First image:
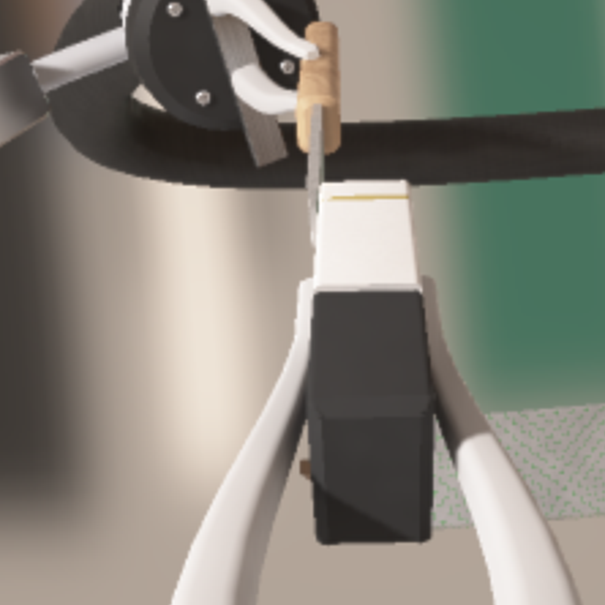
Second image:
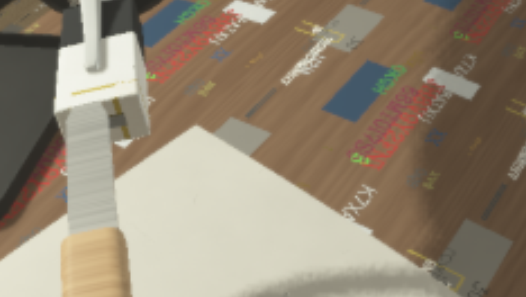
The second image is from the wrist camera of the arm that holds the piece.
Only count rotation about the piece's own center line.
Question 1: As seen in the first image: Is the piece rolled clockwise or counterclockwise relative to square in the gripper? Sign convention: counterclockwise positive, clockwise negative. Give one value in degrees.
-12.0
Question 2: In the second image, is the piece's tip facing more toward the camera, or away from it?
Away
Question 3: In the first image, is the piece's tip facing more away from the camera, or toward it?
Toward
